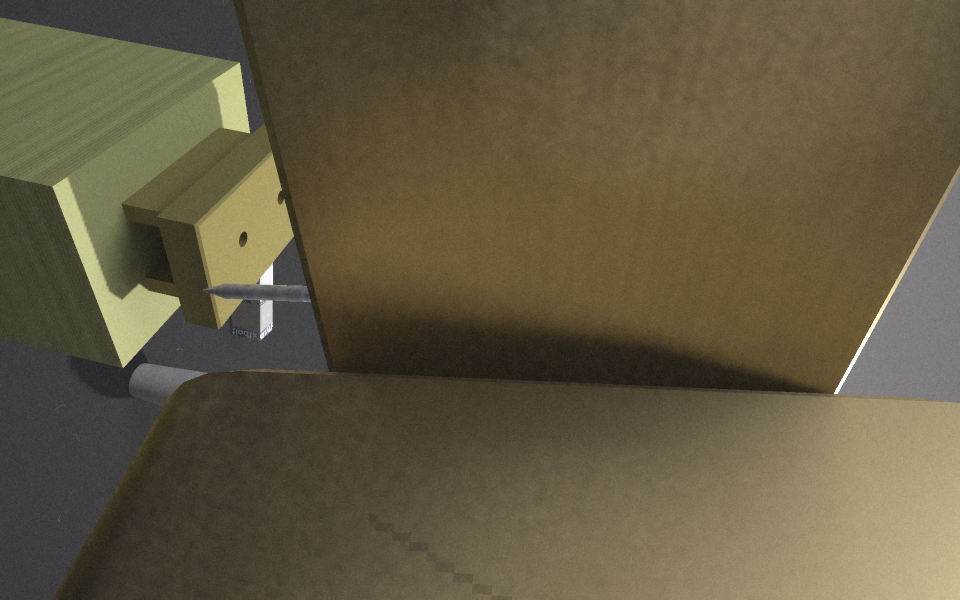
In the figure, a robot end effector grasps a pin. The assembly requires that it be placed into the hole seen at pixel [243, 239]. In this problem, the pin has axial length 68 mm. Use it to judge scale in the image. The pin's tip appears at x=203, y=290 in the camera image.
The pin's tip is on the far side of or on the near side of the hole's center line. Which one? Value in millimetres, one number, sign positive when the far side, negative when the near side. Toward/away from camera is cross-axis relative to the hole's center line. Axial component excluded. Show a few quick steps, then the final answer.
Leading end at x=203, y=290, hole at x=243, y=239
Gap along the axis ≈ 1.3 mm
Pushed straight in, it lands at x=195, y=288
Its miss has a component of 35.4 px to the near side
Scale that way ≈ 3.18 px/mm
Offset = 35.4 / 3.18 = 11.1 mm
Answer: -11.1
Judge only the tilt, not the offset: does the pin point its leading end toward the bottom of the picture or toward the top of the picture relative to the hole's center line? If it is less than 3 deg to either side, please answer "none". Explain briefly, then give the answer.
Leading end at x=203, y=290
10 mm back along its center line: x=268, y=292
If it were straight, that would be at x=265, y=304
The difference has a component of 12.0 px toward the top of the picture
At about 6.69 px/mm, that's 12.0 / 6.69 = 1.8 mm
Its back end leans asin(1.8 / 10) = 10° that way, so its leading end points toward the bottom of the picture
Answer: down
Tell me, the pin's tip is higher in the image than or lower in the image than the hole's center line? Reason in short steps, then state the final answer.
Leading end at x=203, y=290, hole at x=243, y=239
Gap along the axis ≈ 1.3 mm
Pushed straight in, it lands at x=195, y=288
Its miss has a component of 58.1 px toward the bottom of the picture
Scale that way ≈ 6.24 px/mm
Offset = 58.1 / 6.24 = 9.3 mm
Answer: lower
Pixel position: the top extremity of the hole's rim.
x=245, y=231
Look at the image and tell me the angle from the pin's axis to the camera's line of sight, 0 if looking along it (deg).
62
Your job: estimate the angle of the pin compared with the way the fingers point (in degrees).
90
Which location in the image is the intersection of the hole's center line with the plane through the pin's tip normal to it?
x=250, y=240
